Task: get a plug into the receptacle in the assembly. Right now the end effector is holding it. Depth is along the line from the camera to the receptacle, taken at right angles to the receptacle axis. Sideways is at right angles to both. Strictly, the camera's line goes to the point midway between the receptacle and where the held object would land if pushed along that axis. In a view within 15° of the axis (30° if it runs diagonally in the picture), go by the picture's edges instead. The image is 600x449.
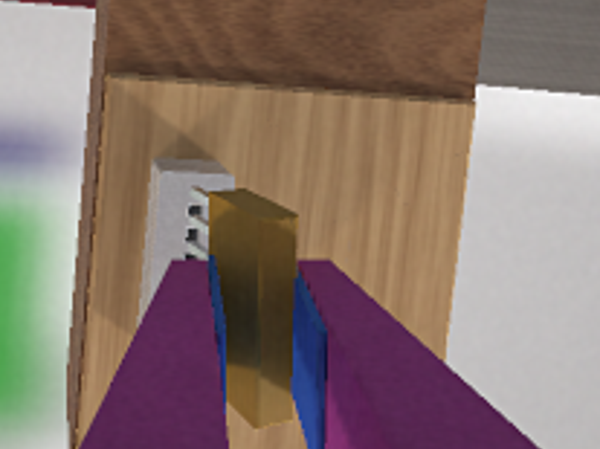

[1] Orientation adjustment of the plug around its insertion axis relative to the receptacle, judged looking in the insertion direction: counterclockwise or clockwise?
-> clockwise
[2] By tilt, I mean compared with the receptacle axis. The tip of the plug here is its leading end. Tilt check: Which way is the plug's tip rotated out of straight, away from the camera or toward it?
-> The tip is rotated 7° toward the camera.
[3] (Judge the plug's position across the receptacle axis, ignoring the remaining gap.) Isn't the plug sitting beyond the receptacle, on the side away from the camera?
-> No
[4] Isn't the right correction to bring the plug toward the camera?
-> No
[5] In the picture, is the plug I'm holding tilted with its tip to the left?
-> Yes
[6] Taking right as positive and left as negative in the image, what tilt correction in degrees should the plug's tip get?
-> 13°
